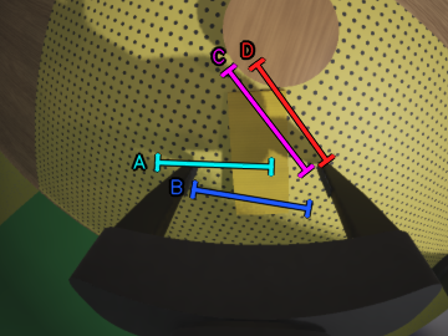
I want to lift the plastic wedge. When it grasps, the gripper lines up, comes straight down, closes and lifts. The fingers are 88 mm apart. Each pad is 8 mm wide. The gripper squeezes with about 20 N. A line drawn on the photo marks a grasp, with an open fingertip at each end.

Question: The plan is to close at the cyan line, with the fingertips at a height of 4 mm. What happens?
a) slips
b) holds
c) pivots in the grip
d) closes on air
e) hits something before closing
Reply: e
